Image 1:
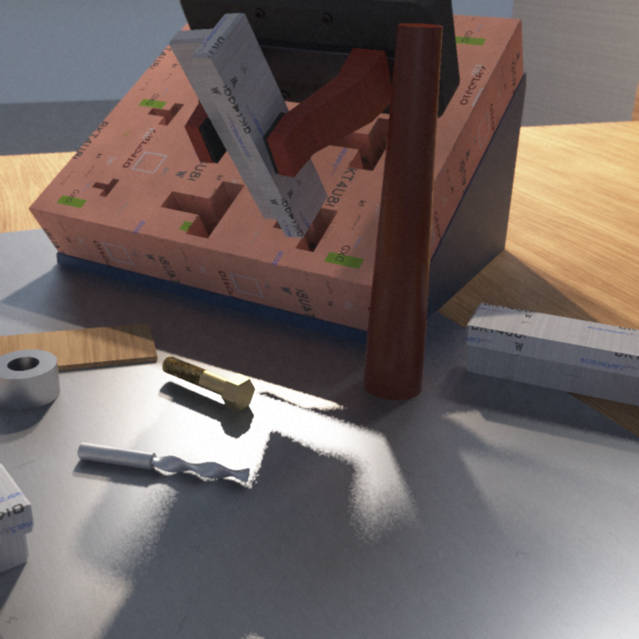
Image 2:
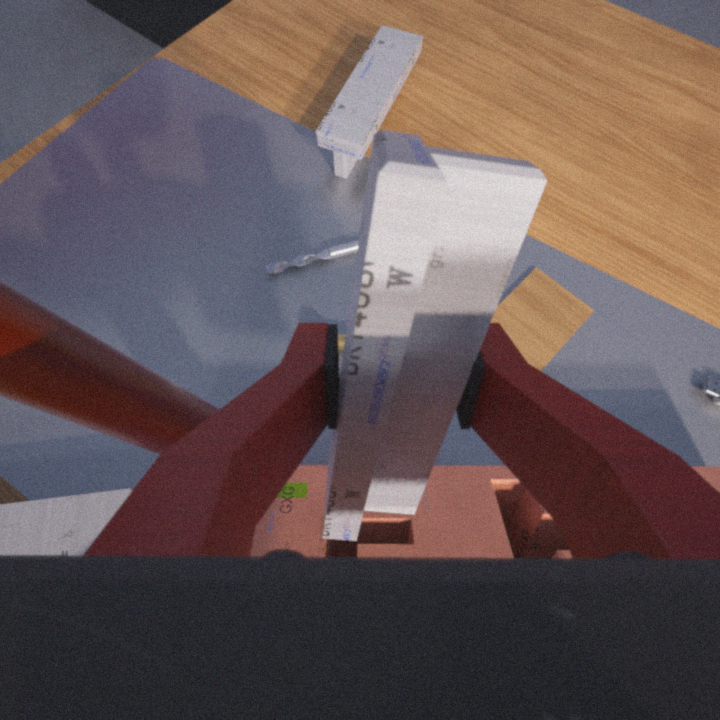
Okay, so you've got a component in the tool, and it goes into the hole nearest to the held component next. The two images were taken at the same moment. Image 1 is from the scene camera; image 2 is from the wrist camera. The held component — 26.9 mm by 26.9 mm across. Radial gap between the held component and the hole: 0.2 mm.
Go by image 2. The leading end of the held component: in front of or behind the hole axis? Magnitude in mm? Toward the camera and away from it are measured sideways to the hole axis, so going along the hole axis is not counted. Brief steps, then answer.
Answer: Image 2: tip at (369, 501), hole at (369, 530)
Image 1: tip at (292, 216), hole at (300, 226)
Let g be the gap along the axis, d the offset away from image 2's camera, and s the offset to the right in image 2
s ≈ -0.4 mm
In image 2 it looks 8.4 mm out along the axis: 0.47 g + 0.88 d = 8.4
In image 1 it looks 5.5 mm out along the axis: 0.73 g - 0.5 d + 0.47 s = 5.5
Solving: g = 10.5 mm, d = 3.9 mm
Answer: 3.9 mm behind

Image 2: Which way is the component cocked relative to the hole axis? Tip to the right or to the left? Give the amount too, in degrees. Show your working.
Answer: Tip at (369, 501)
50 mm back along its center line: (401, 379)
If it were straight, that would be at (372, 379)
The difference has a component of 28.6 px to the right
At about 4.33 px/mm, that's 28.6 / 4.33 = 6.6 mm
Its back end leans asin(6.6 / 50) = 8° that way, so its tip points to the left
Answer: 8 degrees left

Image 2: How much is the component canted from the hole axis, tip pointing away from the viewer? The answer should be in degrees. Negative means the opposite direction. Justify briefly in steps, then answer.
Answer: If it were straight, the component would be seen about 32° from end-on
It's seen about 34° from end-on
Its back end leans 34 - 32 = 2° away from the viewer, so its tip points toward the viewer
Answer: -2

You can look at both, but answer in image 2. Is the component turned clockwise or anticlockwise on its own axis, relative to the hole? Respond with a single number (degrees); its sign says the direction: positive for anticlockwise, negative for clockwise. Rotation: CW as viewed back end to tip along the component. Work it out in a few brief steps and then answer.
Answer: Across its tip, its midline runs from (329, 497) to (408, 504)
Matched to the hole, that would run from (329, 497) to (408, 504)
So it's rolled about 0°
Answer: 0

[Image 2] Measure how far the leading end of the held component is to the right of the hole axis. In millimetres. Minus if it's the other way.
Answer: -0.4
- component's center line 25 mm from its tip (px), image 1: (271, 176)
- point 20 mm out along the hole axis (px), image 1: (290, 196)
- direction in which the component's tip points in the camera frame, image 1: [0.34, 0.62, 0.71]
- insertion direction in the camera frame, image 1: [0.22, 0.60, 0.77]
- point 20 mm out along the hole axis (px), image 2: (370, 494)
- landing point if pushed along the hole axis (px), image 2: (368, 519)
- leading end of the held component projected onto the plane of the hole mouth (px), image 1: (297, 232)
